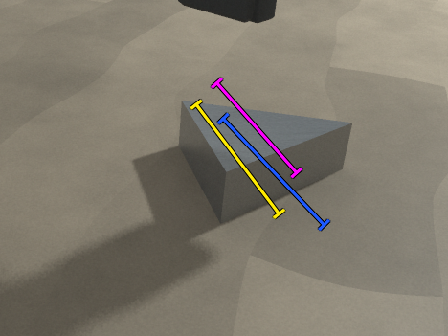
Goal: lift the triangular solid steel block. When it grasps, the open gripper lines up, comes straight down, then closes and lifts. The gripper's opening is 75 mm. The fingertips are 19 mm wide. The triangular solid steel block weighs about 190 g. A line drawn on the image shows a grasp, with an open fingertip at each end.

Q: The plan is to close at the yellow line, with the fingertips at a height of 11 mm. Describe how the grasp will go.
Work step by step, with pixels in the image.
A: Open fingertips: (196, 104) and (278, 213)
Way in: clear.
The fingers overlap it by 7 mm from their tips.
Width at the pads: 50 mm
Once gripped, the pads press on it about 5° from head-on.
Weight: about 190 g
Center of mass: (250, 153), 9 mm horizontally from the middle of where it's gripped
The pads can hold that.
Answer: It's held firmly, and lifts cleanly.
